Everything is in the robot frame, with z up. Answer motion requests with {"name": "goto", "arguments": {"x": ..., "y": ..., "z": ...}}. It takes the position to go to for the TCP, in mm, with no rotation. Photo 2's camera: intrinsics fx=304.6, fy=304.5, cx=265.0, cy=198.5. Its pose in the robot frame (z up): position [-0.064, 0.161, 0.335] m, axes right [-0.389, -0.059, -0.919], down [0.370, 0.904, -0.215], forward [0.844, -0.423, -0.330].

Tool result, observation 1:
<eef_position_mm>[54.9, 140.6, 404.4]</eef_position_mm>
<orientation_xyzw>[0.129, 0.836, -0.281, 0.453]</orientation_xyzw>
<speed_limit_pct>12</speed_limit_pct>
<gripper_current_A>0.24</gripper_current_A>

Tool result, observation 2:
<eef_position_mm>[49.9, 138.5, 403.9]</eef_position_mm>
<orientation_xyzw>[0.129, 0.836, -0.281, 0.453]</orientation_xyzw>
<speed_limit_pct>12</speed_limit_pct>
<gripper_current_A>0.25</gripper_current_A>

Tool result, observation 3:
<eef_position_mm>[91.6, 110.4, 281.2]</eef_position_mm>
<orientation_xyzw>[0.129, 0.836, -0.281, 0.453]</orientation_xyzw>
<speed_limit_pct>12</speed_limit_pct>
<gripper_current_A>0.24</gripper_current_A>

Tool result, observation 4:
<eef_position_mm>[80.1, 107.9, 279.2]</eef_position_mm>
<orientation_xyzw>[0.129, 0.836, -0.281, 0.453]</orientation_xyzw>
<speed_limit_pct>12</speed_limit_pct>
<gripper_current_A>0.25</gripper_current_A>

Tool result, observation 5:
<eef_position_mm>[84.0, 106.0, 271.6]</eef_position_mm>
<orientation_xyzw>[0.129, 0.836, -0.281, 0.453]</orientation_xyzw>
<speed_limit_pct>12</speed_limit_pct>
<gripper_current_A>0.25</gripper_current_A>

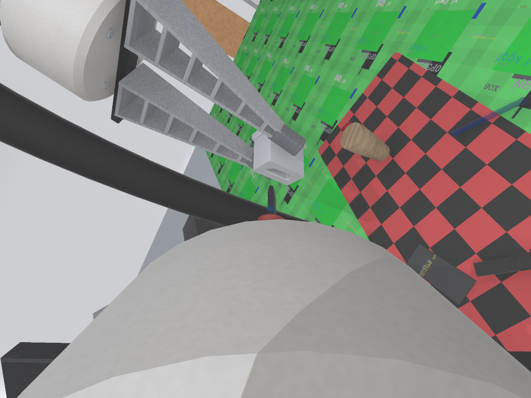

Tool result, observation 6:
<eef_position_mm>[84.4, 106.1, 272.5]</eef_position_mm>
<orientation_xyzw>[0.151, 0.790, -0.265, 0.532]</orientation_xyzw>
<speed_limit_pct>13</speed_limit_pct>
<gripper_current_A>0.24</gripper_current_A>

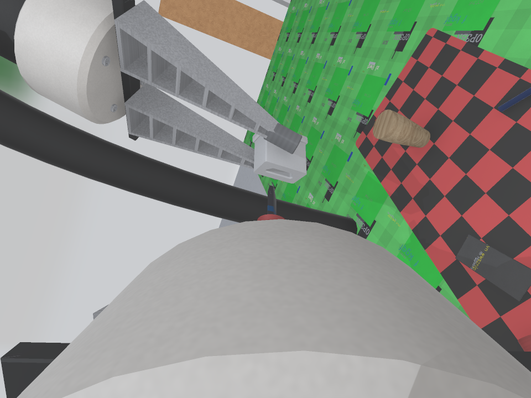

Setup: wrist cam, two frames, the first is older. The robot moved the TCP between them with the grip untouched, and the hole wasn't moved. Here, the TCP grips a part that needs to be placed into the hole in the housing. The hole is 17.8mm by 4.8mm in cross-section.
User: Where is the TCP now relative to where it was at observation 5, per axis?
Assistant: [0.4, 0.1, 0.9]
